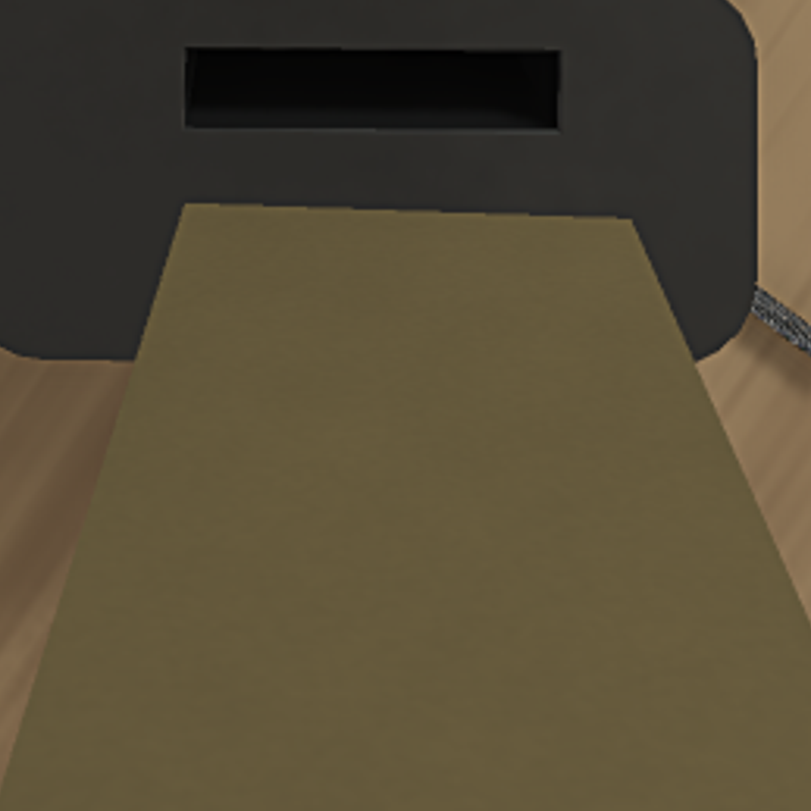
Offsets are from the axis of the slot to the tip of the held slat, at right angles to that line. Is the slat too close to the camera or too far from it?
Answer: Too far
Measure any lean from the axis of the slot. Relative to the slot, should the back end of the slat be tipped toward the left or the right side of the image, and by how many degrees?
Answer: Toward the right side, 3 degrees
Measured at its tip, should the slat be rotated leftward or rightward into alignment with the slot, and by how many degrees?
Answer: Leftward, 3°
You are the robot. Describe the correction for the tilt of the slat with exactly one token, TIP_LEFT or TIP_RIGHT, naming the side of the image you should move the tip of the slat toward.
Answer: TIP_LEFT
